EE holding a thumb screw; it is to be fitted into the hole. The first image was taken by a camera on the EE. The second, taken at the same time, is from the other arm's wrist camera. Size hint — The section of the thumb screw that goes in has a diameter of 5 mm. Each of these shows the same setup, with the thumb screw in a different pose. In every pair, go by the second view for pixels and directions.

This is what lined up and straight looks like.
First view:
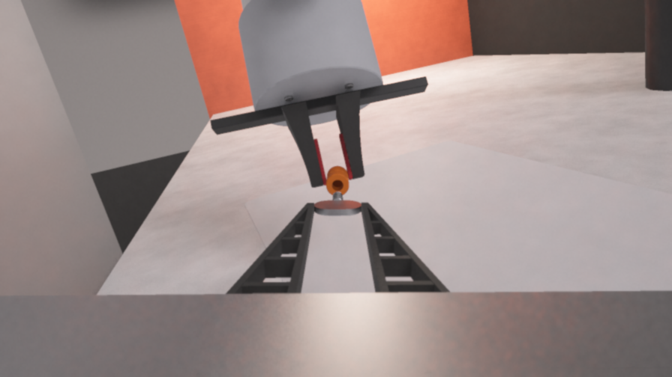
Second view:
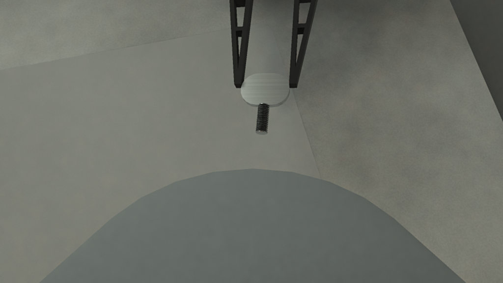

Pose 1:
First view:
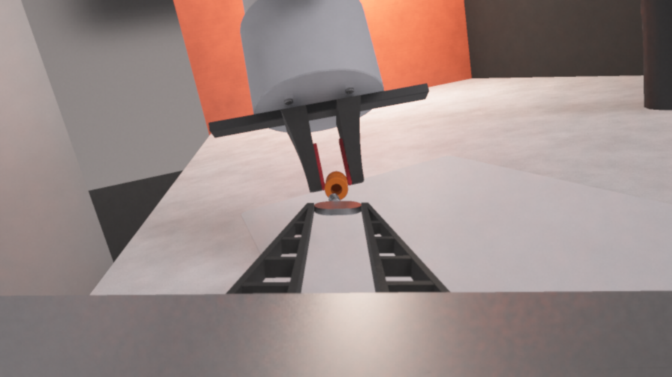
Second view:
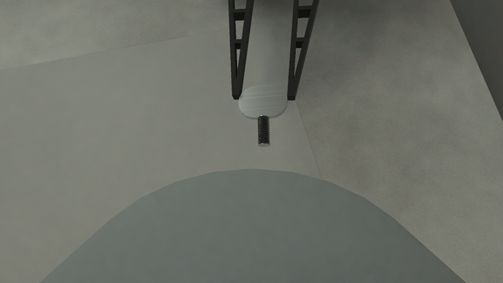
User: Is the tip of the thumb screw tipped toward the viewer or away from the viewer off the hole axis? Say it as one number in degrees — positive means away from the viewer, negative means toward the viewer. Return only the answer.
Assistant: -1
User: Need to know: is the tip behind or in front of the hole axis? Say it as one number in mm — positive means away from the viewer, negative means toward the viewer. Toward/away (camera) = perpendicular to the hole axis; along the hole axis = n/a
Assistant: 0.7
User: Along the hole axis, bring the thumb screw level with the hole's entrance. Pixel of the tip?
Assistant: [260, 189]
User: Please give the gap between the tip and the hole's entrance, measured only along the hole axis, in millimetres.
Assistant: 17.5
